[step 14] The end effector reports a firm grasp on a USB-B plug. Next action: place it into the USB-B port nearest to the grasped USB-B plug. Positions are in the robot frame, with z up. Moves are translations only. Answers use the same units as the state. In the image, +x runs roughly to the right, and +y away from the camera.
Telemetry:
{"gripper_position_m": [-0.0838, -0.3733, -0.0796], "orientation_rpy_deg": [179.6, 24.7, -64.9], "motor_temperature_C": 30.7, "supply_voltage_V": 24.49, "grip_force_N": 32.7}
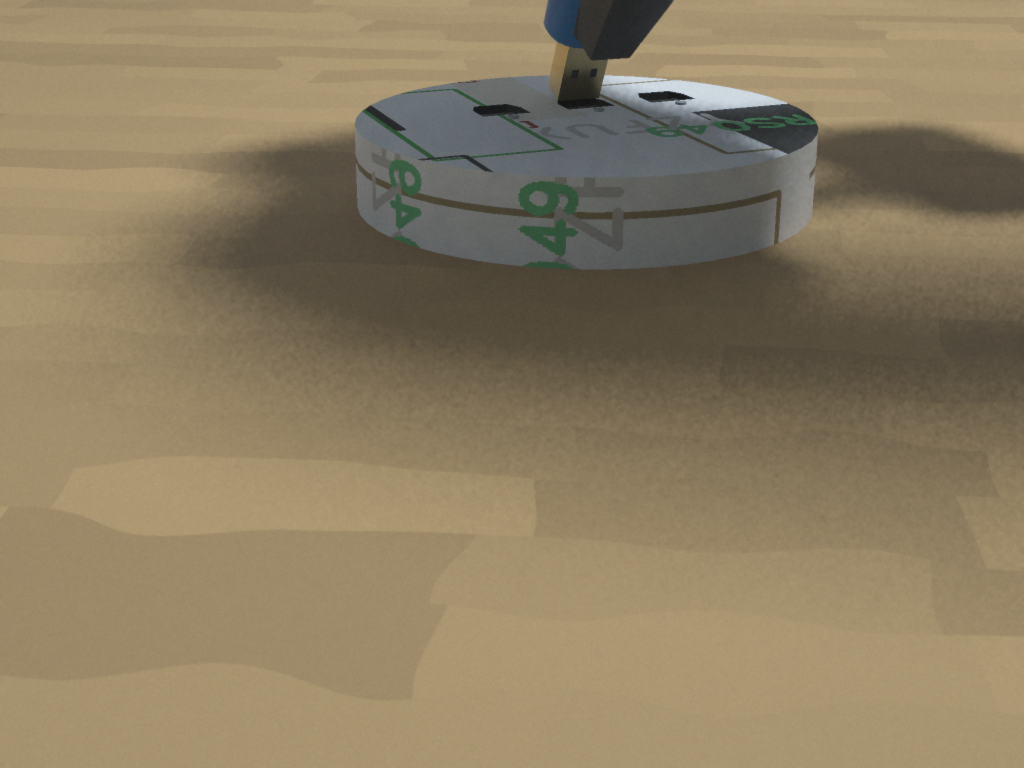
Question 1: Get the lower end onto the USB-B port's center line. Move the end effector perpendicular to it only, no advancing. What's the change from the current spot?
[0.0022, -0.0048, 0.0000]

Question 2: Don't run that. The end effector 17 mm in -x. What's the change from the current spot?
[-0.0170, 0.0000, 0.0000]
